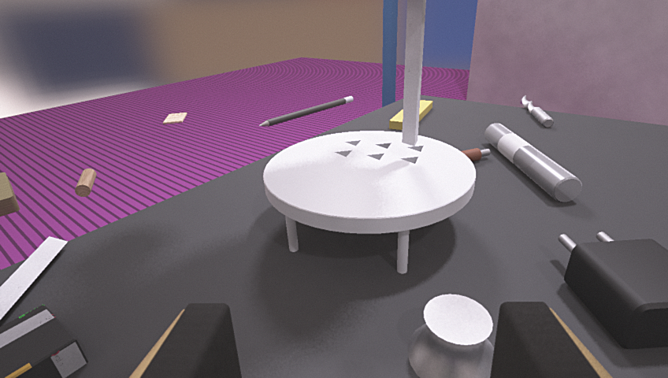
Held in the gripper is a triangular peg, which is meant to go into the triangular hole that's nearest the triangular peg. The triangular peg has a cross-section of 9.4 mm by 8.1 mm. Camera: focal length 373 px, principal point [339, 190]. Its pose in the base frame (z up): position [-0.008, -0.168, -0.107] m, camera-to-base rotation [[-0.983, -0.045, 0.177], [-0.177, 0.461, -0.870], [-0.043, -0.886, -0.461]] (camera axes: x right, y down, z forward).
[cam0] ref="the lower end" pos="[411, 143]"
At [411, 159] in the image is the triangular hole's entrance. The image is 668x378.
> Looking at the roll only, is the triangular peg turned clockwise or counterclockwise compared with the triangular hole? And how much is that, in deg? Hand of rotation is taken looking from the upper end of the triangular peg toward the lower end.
Hard to tell from this view: somewhere between 25.0° clockwise and 3.0° counterclockwise. A closer look or another angle would help.
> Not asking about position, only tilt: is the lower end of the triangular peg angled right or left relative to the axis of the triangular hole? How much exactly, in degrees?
0.1° left
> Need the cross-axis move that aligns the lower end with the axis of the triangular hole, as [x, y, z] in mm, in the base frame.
[-0.3, 0.1, 0.0]
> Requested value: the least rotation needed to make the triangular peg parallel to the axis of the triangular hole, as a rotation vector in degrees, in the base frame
[0, 0, 0]
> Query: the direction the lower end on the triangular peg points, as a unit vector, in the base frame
[0.00, 0.01, -1.00]
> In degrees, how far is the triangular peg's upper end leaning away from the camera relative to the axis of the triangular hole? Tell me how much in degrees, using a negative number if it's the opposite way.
+0.5
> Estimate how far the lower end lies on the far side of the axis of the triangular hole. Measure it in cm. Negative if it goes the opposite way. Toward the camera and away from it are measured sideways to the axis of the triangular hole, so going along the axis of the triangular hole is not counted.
0.0
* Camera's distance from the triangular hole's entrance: 21.9 cm
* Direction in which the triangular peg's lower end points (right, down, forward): [0.04, 0.89, 0.45]
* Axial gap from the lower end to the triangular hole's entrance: 1.0 cm
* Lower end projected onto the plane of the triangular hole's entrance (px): [410, 159]
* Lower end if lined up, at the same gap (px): [411, 143]
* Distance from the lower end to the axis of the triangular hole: 0.0 cm
